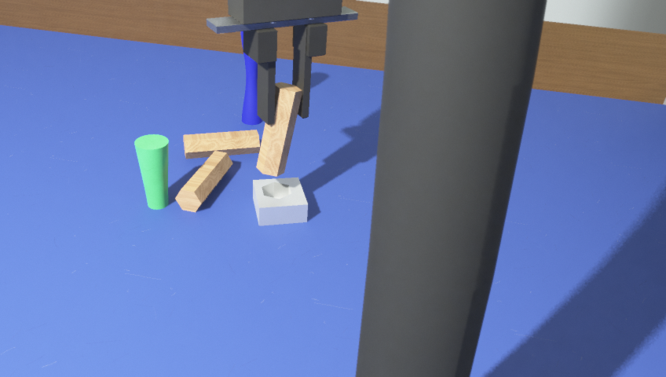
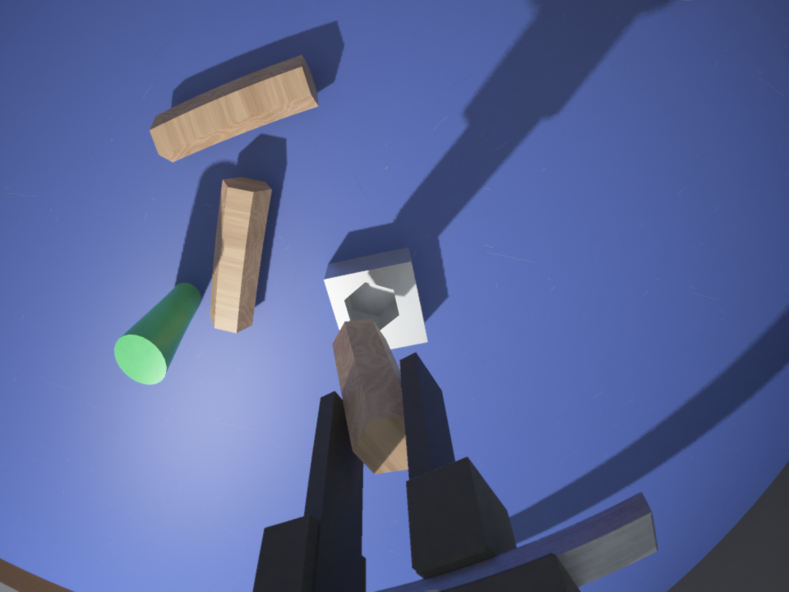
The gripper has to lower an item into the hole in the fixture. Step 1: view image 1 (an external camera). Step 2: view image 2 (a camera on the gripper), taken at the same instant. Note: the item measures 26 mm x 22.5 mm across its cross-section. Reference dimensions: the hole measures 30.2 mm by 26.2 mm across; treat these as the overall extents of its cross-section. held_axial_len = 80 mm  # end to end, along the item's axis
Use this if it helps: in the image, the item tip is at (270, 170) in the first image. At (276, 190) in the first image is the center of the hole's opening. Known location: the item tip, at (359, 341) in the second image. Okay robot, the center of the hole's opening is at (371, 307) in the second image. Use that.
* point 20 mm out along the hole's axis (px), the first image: (276, 172)
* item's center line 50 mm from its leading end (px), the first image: (281, 119)
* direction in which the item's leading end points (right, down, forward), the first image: [-0.24, 0.89, 0.40]
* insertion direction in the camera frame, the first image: [-0.07, 0.85, 0.53]
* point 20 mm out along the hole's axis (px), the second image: (371, 327)
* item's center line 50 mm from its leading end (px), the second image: (377, 397)
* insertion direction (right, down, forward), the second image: [-0.04, -0.46, 0.89]
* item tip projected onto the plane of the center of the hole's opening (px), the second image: (360, 316)
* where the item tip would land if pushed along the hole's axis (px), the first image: (269, 192)
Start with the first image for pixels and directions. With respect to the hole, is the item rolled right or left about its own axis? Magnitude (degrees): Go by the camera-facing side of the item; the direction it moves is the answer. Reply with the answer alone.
right, 18°
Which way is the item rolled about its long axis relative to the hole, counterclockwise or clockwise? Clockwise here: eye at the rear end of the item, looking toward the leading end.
counterclockwise
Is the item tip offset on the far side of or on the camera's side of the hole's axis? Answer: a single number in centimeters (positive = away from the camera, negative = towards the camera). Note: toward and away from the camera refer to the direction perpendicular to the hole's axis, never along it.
-0.47
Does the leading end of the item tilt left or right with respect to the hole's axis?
left
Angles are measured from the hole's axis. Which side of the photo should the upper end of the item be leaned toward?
The left.
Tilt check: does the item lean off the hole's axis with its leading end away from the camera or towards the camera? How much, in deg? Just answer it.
towards, 7°
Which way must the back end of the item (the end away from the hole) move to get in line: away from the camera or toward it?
Toward it
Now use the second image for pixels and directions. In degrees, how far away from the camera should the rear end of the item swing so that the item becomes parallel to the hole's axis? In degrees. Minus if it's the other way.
8
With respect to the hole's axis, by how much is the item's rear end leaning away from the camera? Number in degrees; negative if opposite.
-8
